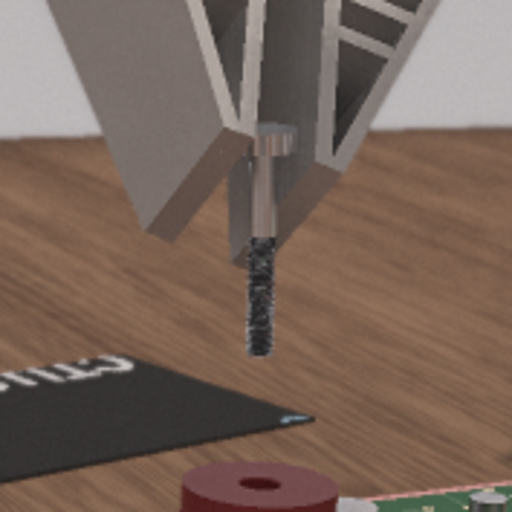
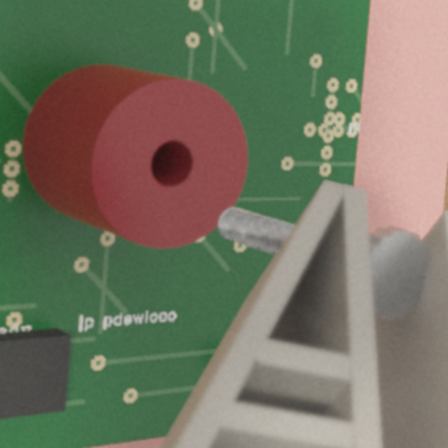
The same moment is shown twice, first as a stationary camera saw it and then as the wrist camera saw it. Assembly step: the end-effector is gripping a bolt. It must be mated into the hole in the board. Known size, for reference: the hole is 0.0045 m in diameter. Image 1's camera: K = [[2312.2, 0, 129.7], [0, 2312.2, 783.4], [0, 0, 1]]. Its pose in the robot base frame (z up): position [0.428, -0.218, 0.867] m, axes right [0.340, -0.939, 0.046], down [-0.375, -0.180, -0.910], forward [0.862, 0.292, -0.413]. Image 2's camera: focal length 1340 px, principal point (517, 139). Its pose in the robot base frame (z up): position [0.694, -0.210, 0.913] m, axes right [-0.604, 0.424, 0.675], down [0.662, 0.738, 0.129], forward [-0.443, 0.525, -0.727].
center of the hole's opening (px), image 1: (260, 483)
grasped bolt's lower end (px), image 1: (259, 354)
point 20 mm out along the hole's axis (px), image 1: (273, 296)
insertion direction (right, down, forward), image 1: [-0.05, 0.91, 0.41]
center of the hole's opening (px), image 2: (173, 164)
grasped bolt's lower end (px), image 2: (231, 223)
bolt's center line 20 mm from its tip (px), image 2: (372, 266)
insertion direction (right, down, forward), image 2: [-0.67, -0.13, 0.73]
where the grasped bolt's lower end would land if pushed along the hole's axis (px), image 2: (161, 200)
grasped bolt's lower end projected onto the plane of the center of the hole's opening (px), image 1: (251, 473)
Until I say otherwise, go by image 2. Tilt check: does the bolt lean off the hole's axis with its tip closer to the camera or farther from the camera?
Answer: closer
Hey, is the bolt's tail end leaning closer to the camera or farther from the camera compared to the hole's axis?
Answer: farther
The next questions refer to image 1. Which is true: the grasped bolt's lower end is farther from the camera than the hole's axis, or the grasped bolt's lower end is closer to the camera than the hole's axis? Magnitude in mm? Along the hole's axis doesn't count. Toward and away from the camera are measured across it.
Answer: farther, 3 mm
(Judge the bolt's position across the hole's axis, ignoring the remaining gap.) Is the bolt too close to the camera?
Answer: No.
